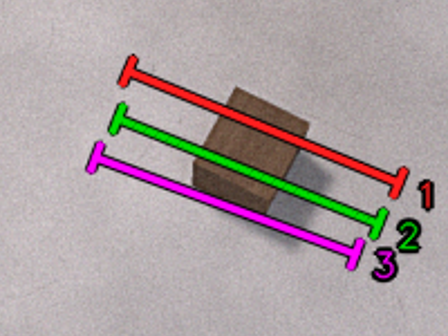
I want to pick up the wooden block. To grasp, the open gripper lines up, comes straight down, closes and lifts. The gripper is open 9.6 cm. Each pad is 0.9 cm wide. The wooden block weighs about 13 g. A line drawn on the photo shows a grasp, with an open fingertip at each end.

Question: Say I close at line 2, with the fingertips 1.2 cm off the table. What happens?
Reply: It's held firmly, and lifts cleanly.
